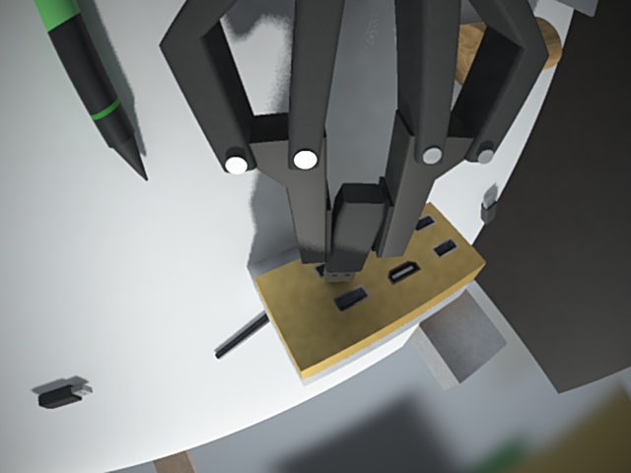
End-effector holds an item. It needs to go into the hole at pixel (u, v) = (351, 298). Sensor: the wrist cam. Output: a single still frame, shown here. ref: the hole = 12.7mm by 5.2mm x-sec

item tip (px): (338, 277)
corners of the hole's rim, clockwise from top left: (334, 299), (361, 286), (368, 296), (341, 310)
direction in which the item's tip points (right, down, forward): [-0.08, 0.59, 0.80]
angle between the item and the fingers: 6 deg
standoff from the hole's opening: 2 mm
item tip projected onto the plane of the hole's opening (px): (337, 278)
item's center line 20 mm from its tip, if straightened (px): (341, 249)
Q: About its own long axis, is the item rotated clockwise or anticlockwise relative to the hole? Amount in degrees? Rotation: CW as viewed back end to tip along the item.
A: clockwise, 24 deg
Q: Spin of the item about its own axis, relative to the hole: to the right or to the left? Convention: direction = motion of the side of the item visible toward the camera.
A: left
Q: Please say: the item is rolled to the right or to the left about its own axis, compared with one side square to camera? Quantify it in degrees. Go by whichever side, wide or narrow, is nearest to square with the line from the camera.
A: right, 21 deg
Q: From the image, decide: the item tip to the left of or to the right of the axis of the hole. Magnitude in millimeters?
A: left, 7 mm
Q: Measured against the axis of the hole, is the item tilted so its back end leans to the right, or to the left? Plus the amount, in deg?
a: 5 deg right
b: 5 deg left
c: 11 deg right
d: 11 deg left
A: a
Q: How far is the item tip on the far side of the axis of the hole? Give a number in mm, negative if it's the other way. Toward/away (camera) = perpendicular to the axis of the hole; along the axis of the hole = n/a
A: 8
